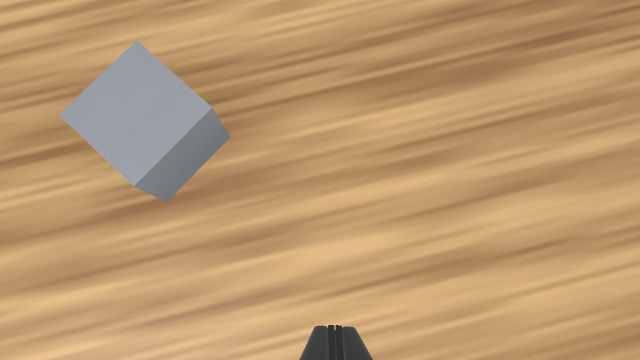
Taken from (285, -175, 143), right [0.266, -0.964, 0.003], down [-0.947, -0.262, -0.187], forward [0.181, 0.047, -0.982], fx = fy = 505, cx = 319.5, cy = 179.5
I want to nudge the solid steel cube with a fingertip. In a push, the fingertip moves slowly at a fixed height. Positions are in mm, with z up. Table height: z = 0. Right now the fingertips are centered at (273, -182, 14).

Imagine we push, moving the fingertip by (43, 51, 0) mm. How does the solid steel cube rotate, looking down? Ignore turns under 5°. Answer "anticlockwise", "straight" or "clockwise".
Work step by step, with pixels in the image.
The push goes from (334, 332) to (193, 118).
In the image, it goes mostly up.
The center of mass is at (152, 126).
The push's line passes right of the center of mass.
Pushing up, right of the center of mass, turns it counterclockwise.
Answer: anticlockwise

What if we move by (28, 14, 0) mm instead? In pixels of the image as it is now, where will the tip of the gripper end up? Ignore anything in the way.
(309, 210)

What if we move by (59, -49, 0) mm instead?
(573, 162)
